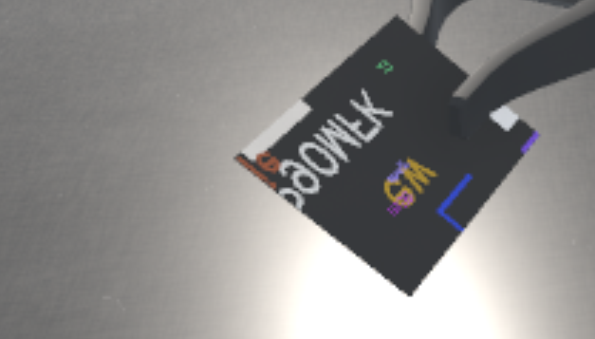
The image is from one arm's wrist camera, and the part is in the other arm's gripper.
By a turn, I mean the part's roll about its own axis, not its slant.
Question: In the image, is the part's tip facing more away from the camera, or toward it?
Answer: Toward

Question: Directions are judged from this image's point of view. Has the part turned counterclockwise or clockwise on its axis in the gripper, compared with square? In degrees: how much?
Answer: 31.5 deg clockwise

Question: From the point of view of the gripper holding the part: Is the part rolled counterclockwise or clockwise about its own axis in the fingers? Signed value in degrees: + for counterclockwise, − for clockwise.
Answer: 31.5

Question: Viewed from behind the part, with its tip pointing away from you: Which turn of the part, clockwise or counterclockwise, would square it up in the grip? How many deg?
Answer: 31.5 deg clockwise

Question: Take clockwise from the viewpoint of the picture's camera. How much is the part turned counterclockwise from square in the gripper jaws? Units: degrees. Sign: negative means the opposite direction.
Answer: -31.5
